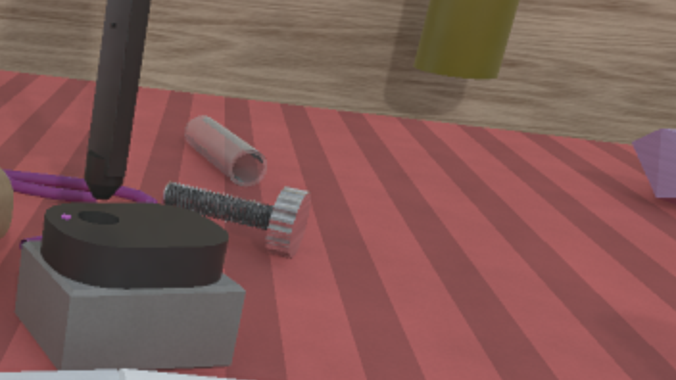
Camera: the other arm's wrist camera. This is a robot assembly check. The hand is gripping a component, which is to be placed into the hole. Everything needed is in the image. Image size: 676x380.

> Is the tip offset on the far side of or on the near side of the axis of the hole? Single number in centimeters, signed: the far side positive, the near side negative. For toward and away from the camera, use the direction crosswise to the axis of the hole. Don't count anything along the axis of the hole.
0.0

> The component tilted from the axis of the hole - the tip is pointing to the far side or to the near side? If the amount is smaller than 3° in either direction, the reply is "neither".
neither

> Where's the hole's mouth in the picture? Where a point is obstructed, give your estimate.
(98, 217)

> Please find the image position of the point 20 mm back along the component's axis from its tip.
(114, 102)

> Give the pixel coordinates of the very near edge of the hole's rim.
(97, 224)

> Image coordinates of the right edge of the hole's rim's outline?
(119, 220)

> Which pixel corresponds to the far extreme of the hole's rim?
(99, 211)

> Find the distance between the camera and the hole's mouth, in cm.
19.4 cm

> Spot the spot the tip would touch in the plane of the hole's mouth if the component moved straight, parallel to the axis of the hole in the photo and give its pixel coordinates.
(98, 217)

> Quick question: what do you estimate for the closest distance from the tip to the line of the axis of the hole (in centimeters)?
0.0
